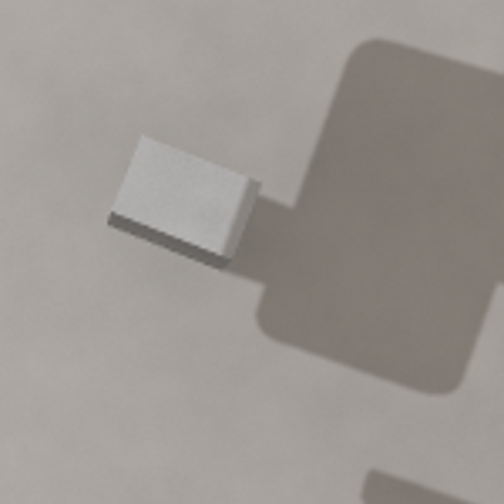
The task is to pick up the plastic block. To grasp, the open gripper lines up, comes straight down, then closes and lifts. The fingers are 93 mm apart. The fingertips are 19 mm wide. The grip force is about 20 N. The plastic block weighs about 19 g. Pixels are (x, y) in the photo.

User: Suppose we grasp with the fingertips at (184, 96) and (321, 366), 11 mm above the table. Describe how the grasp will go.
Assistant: It slips out as the fingers close.
